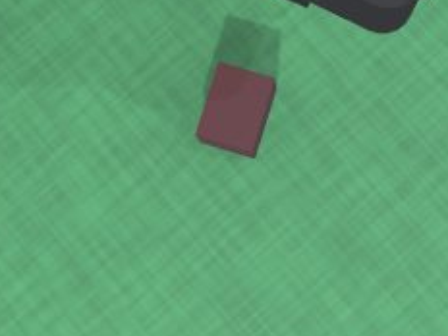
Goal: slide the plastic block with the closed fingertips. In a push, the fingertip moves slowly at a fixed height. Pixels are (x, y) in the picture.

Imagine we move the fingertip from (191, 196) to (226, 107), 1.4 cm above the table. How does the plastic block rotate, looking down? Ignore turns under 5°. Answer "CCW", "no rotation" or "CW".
CW

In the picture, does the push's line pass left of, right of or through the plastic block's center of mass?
Left of it

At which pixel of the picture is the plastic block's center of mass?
(237, 111)
